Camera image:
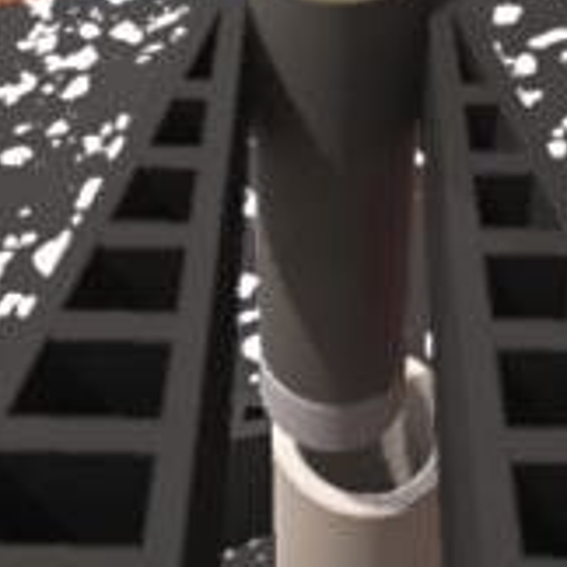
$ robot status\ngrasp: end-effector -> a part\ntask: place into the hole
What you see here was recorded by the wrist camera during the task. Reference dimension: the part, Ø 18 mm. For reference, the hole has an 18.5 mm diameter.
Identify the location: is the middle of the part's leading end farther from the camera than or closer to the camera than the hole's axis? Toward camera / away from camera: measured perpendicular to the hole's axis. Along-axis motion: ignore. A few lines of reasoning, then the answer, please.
Leading end at (333, 388), hole at (365, 424)
Gap along the axis ≈ 11.9 mm
Pushed straight in, it lands at (332, 447)
Its miss has a component of 24.6 px closer to the camera
Scale that way ≈ 7.17 px/mm
Offset = 24.6 / 7.17 = 3.4 mm
Answer: closer

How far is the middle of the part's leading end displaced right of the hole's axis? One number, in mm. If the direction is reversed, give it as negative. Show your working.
Leading end at (333, 388), hole at (365, 424)
Gap along the axis ≈ 11.9 mm
Pushed straight in, it lands at (332, 447)
Its miss has a component of 32.6 px left
Scale that way ≈ 7.74 px/mm
Offset = 32.6 / 7.74 = 4.2 mm
Answer: -4.2

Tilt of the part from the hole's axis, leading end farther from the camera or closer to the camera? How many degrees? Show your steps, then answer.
If it were straight, the part would be seen about 35° from end-on
It's seen about 35° from end-on
Its back end leans 35 - 35 = 0°
Answer: 0°

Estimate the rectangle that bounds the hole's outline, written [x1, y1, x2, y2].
[295, 362, 436, 491]

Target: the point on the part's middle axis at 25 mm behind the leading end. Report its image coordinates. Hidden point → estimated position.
(334, 249)

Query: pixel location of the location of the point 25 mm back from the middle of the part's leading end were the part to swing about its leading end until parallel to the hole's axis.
(334, 249)
